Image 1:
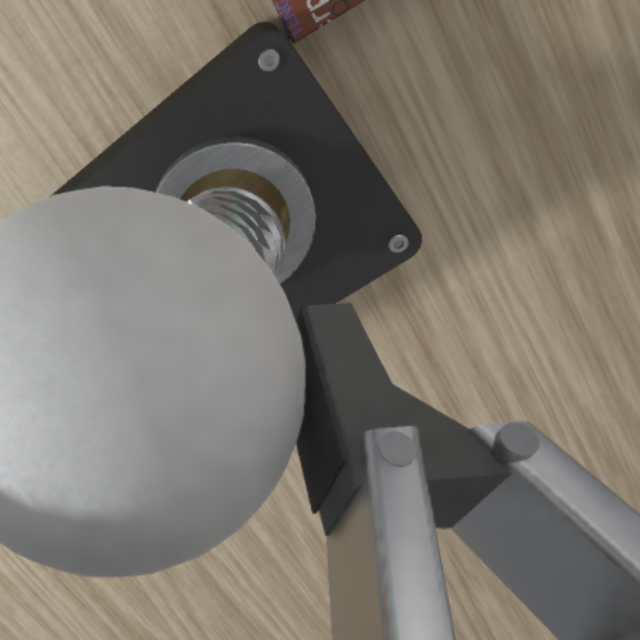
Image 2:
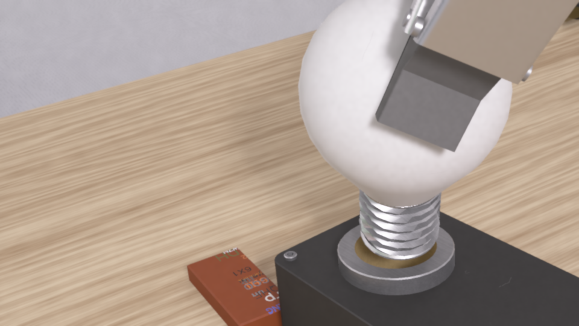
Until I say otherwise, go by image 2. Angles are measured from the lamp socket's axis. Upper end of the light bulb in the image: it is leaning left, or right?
right
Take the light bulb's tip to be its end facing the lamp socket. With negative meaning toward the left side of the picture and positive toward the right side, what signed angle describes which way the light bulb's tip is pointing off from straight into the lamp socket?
-3°
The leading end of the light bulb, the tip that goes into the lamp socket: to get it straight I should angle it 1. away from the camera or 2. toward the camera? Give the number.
2
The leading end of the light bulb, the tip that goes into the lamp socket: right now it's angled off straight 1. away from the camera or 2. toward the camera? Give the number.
1
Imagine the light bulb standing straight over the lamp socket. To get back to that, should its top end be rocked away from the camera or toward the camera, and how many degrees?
Away from the camera, 18 degrees.
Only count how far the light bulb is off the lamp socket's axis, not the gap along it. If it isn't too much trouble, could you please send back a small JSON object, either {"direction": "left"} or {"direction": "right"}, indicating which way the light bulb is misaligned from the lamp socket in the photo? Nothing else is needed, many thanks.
{"direction": "right"}
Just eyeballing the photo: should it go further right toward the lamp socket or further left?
It should go further left.
